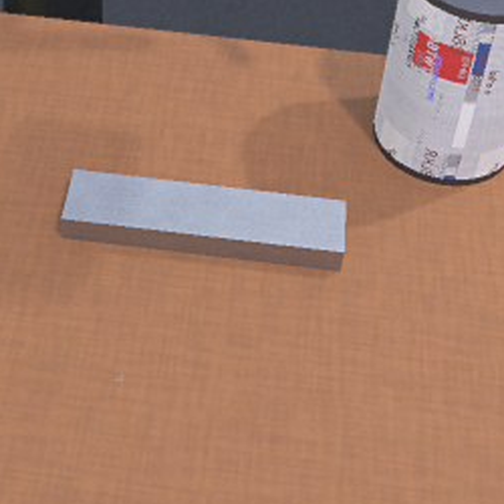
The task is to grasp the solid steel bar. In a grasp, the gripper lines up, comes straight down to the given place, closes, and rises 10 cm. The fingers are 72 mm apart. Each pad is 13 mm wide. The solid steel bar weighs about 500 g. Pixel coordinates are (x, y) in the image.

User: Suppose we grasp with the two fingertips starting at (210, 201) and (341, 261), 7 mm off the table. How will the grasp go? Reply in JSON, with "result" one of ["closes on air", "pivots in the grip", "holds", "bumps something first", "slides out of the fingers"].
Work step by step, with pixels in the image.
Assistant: Way in: a finger hits the solid steel bar at (211, 188).
Answer: {"result": "bumps something first"}
